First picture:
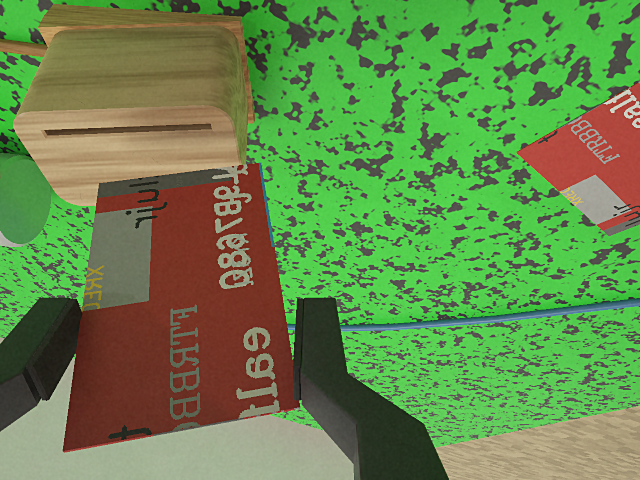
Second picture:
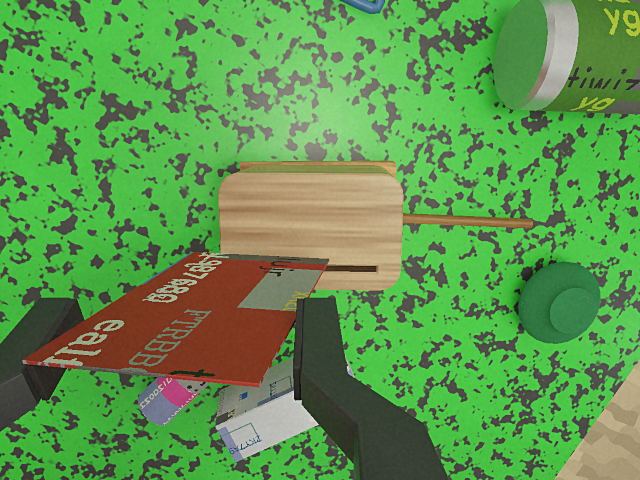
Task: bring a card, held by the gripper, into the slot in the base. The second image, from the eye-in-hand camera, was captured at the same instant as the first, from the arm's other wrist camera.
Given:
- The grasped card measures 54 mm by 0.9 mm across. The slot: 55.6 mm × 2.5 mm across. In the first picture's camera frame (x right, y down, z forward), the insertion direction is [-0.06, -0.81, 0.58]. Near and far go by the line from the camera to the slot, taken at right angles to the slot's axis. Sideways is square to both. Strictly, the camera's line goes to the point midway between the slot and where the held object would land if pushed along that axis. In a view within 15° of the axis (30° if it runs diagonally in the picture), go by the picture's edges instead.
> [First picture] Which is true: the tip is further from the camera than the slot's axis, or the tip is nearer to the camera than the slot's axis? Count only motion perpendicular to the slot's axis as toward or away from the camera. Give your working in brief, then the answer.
The first picture: tip at (181, 173), slot at (128, 131)
The second picture: tip at (258, 256), slot at (307, 268)
Let g be the gap along the axis, d the offset away from the first picture's camera, and s the offset to the right in the first picture
s ≈ 19.2 mm
In the first picture it looks 8.4 mm out along the axis: 0.7 g + 0.72 d - 0.06 s = 8.4
In the second picture it looks 0.9 mm out along the axis: 0.29 g - 0.95 d - 0.11 s = 0.9
Solving: g = 12.9 mm, d = 0.8 mm
Final answer: Further
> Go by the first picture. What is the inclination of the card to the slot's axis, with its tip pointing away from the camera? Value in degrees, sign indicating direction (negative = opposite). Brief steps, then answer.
If it were straight, the card would be seen about 47° from end-on
It's seen about 43° from end-on
Its rear end leans 47 - 43 = 4° nearer to the camera, so its tip points further from the camera
Final answer: +4
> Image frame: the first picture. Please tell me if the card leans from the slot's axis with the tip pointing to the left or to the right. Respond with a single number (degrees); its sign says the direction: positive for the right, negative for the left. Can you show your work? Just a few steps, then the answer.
Tip at (181, 173)
50 mm back along its center line: (183, 298)
If it were straight, that would be at (162, 304)
The difference has a component of 18.5 px to the right
At about 3.73 px/mm, that's 18.5 / 3.73 = 5.0 mm
Its rear end leans asin(5.0 / 50) = 6° that way, so its tip points to the left
Final answer: -6
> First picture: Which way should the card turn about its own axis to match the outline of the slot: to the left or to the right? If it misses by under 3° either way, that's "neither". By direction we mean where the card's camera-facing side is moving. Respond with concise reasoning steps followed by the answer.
Across its tip, its midline runs from (103, 183) to (257, 163)
Matched to the slot, that would run from (103, 183) to (257, 163)
So it's rolled about 0°
Final answer: neither
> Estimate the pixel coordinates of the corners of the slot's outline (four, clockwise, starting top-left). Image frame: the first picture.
(43, 131), (210, 124), (211, 130), (46, 137)
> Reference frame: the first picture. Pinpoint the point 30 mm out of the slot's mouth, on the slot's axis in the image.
(111, 198)
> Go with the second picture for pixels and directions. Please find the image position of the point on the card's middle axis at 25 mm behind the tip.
(235, 277)
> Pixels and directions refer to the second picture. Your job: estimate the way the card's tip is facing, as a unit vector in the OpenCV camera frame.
[0.18, -0.25, 0.95]
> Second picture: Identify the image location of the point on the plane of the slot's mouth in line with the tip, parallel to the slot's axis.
(264, 248)
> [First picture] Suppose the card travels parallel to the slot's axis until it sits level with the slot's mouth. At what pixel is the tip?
(185, 146)
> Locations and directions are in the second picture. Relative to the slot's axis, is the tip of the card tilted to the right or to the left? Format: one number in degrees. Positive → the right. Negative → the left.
+5
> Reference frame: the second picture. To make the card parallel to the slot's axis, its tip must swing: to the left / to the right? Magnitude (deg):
5° left
